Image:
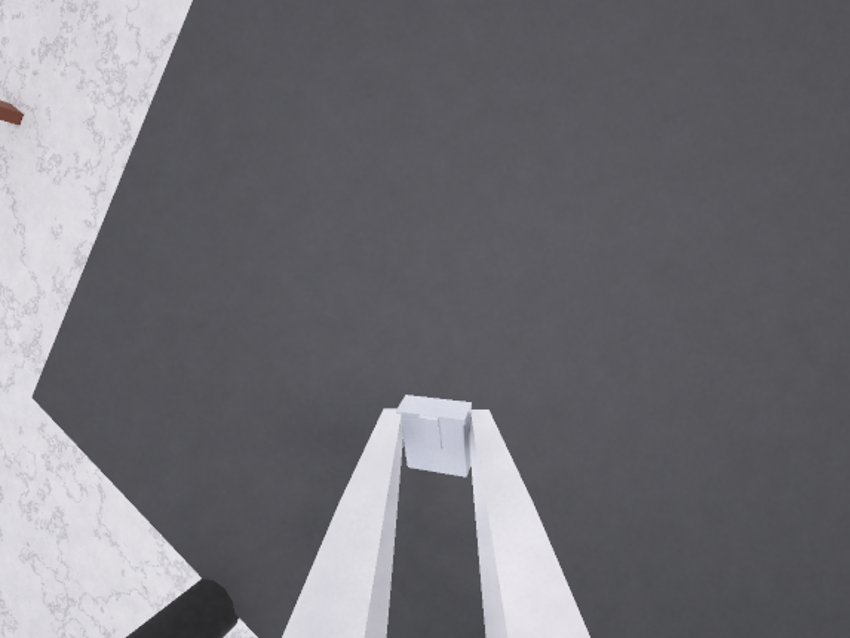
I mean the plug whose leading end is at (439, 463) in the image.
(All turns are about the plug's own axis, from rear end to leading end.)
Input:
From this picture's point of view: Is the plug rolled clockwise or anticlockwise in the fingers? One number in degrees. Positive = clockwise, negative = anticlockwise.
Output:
18
